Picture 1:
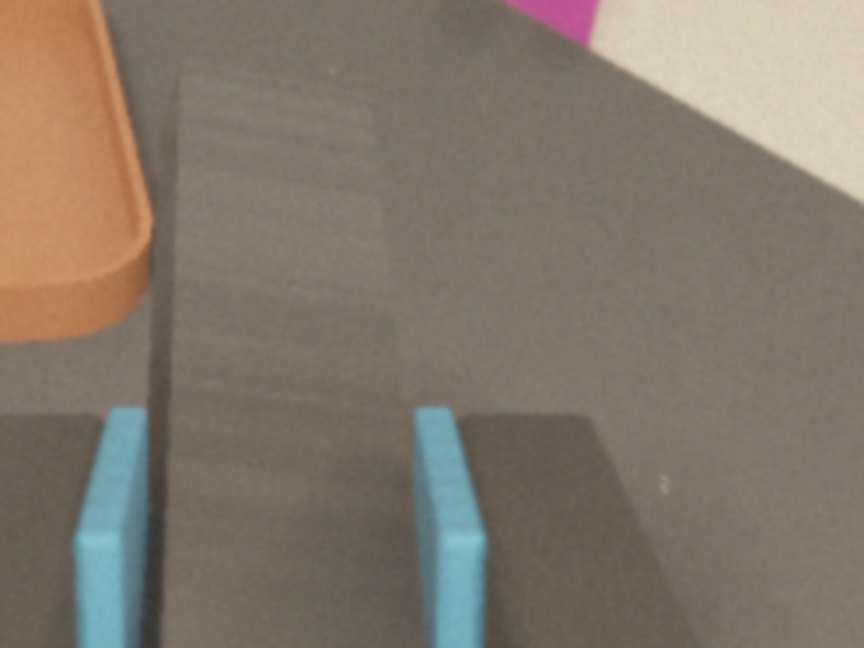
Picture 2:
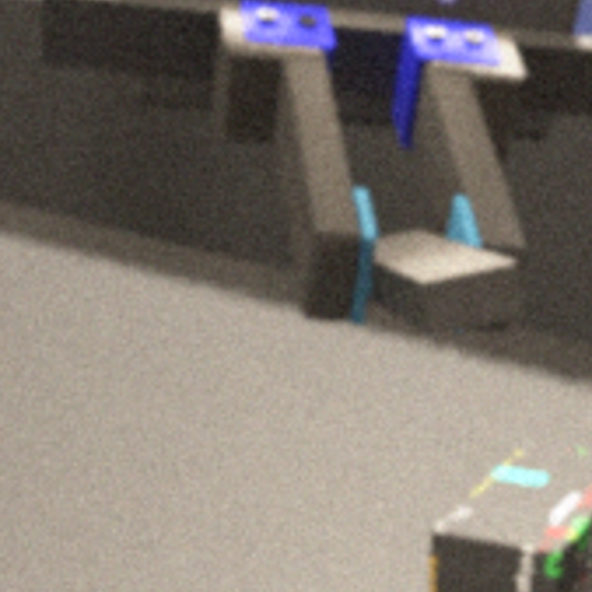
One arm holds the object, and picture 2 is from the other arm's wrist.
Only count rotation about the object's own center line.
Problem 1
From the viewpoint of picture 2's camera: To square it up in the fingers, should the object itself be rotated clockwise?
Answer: yes

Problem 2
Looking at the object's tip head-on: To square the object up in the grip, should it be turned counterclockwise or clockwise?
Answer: clockwise

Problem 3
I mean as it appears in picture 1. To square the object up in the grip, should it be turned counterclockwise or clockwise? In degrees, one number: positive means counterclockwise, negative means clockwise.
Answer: 15

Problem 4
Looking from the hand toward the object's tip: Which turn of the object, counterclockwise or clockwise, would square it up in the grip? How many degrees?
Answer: counterclockwise, 15 degrees
